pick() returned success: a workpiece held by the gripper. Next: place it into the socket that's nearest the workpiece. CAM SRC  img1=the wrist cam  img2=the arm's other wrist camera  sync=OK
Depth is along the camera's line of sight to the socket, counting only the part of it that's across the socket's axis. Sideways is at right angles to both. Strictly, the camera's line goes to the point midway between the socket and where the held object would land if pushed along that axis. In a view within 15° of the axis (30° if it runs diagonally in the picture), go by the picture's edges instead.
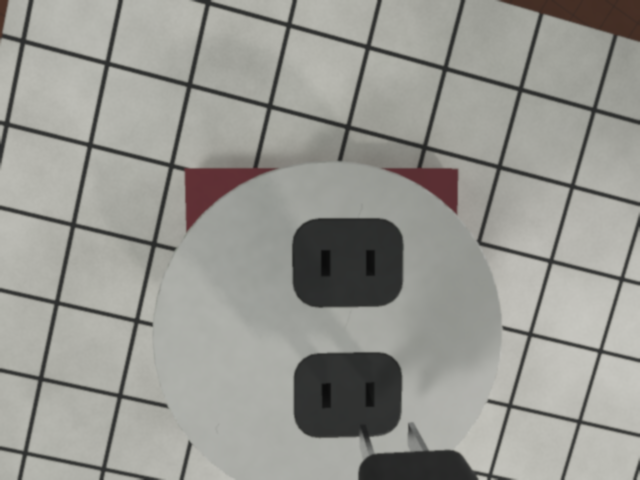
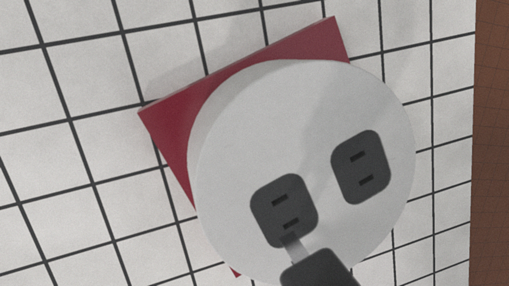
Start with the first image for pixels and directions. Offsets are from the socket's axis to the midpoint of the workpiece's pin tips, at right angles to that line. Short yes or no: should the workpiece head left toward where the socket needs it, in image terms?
Yes

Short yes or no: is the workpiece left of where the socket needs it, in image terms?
No

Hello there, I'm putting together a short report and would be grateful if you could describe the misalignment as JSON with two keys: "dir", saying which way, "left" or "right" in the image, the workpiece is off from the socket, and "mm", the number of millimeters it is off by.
{"dir": "right", "mm": 7.0}

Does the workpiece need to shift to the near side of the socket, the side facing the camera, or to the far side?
near

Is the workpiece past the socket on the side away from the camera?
Yes

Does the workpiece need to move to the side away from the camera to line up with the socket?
No
